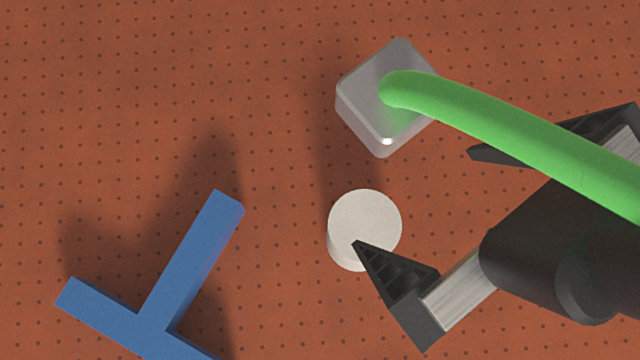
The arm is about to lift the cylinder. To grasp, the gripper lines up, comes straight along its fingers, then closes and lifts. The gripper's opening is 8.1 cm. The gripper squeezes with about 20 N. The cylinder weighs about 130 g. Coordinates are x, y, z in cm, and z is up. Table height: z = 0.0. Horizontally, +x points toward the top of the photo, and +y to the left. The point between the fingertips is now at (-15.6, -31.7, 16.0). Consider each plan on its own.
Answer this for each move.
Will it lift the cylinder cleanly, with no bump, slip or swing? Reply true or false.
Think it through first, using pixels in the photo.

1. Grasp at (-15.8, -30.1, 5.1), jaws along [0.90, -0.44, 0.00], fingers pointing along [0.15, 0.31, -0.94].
Open fingertips: (347, 282) and (395, 182)
Their height above the table: 5.1 cm
Way in: clear.
The fingers overlap it by 2.3 cm from their tips.
Width at the pads: 5.0 cm
Once gripped, the pads press on it about 5° from head-on.
Weight: about 130 g
Center of mass: (361, 232)
The pads can hold that.
Answer: true

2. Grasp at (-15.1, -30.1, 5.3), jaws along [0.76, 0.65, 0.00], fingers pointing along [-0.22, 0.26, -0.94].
Open fingertips: (334, 180) and (409, 264)
Their height above the table: 5.3 cm
Way in: clear.
The fingers overlap it by 2.0 cm from their tips.
Width at the pads: 4.9 cm
Once gripped, the pads press on it about 15° from head-on.
Weight: about 130 g
Center of mass: (361, 232)
The pads can hold that.
Answer: true
